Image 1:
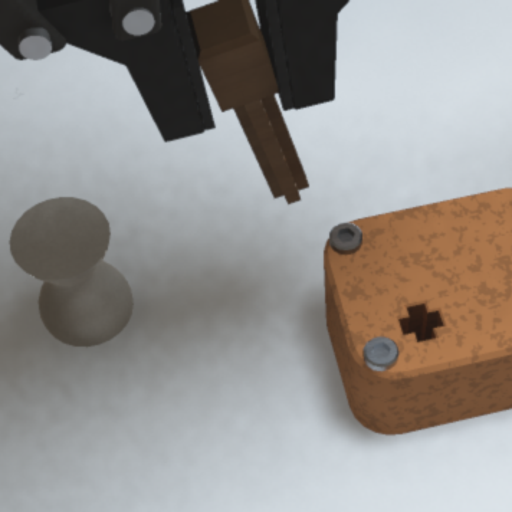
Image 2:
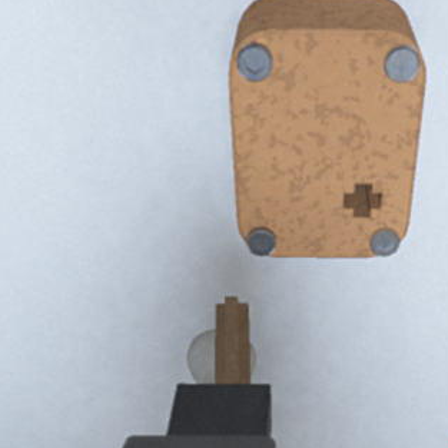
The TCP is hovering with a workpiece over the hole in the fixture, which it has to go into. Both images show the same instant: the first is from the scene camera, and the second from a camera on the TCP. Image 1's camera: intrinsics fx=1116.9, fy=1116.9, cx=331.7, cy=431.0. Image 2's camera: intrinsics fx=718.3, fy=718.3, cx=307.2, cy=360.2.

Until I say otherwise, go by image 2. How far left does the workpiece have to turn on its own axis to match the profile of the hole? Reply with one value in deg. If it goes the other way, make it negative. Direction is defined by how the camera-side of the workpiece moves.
0
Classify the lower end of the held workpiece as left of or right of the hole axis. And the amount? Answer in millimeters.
Left, 28.6 mm
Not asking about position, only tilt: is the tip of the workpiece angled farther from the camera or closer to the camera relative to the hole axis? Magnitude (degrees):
Closer, 11°
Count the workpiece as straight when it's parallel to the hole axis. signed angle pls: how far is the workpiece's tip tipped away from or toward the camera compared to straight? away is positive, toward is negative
-11°
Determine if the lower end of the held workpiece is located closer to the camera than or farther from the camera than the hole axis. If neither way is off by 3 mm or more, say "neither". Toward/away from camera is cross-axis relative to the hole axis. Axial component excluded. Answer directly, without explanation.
Farther
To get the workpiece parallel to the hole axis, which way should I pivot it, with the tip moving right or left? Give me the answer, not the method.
Right
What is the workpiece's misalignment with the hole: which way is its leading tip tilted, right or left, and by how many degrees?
Left, 4 degrees
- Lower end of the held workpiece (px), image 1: (290, 187)
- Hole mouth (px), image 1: (421, 321)
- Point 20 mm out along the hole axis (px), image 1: (427, 263)
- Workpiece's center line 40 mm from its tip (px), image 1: (235, 57)
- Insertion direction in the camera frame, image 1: [0.02, 0.44, 0.90]
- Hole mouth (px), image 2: (362, 201)
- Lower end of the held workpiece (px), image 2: (232, 307)
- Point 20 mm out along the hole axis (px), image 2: (369, 251)
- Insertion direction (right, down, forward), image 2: [-0.01, -0.66, 0.75]
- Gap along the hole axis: 12.9 mm
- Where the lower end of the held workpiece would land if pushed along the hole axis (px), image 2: (236, 274)
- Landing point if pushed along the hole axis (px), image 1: (293, 226)
